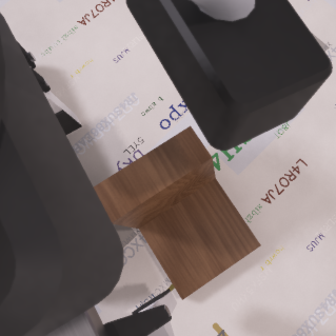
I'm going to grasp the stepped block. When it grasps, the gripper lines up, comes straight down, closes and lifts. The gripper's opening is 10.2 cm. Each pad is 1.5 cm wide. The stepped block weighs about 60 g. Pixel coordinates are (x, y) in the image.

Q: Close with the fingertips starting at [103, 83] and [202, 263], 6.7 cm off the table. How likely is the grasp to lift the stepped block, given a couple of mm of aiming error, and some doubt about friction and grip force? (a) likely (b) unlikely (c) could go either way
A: b
